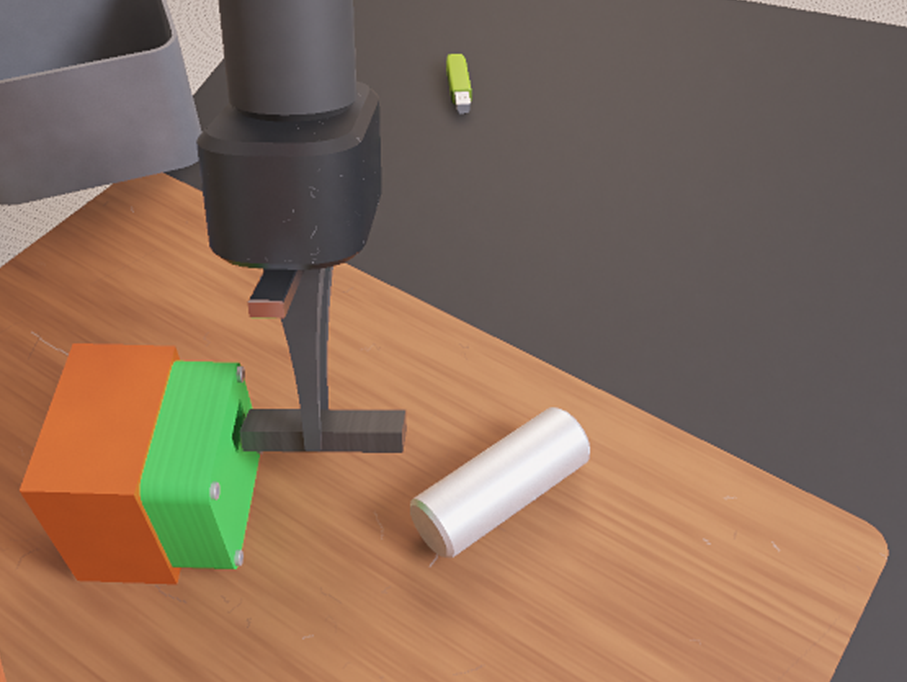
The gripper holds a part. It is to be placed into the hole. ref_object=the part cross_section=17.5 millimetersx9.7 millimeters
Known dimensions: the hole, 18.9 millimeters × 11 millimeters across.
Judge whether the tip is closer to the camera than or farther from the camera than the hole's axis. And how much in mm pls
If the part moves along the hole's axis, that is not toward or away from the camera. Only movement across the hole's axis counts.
Can't tell exactly from this view: somewhere between 8.0 mm closer and 4.0 mm farther. I'd look again from closer, or from another side.
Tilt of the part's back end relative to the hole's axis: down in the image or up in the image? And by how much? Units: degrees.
up, 1.2°
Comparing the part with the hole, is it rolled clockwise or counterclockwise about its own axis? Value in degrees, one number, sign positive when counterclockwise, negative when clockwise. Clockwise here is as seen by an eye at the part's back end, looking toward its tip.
-21.2
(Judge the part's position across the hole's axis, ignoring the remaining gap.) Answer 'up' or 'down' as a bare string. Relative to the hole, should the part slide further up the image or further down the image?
up
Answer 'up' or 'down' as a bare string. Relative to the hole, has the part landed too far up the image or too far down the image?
down
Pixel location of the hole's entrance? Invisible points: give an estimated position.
(238,426)
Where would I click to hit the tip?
(246,429)
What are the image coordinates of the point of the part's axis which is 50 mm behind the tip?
(366,430)
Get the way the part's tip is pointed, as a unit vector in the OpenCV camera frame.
[-1.00, -0.01, 0.07]
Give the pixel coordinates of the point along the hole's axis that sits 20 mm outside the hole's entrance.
(286,427)
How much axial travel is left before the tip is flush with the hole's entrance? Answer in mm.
2.8 mm
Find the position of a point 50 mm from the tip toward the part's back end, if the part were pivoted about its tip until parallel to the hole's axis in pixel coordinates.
(366,433)
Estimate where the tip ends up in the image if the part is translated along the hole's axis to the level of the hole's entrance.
(239,429)
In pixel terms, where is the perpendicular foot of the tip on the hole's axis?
(245,426)
